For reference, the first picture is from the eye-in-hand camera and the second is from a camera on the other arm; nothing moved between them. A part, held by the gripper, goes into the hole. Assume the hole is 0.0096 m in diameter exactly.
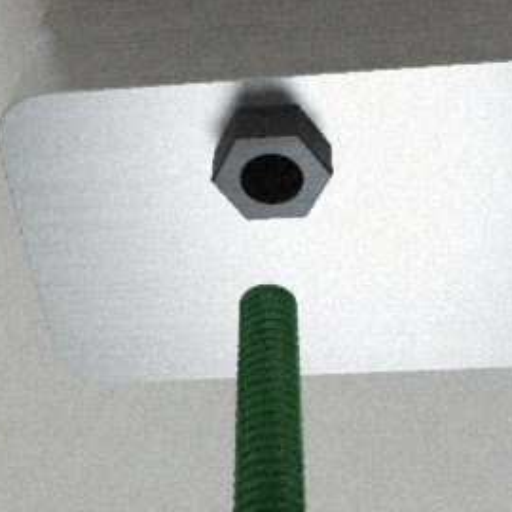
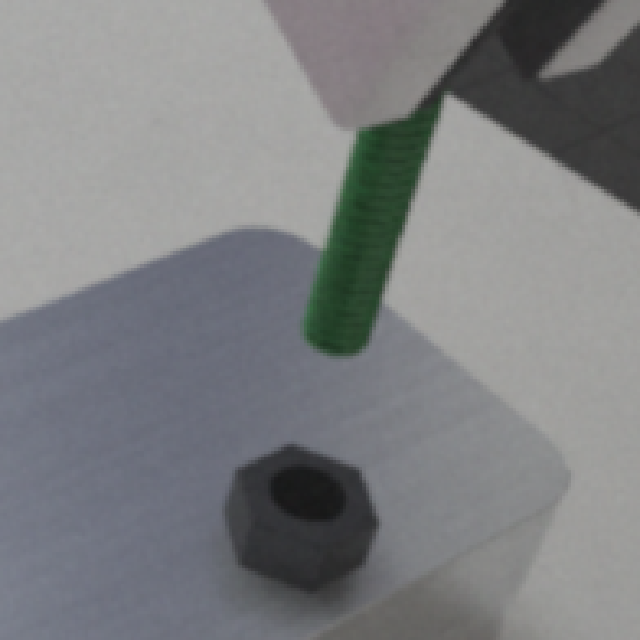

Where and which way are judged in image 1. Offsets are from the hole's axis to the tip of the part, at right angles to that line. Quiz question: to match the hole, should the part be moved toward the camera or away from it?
Toward it
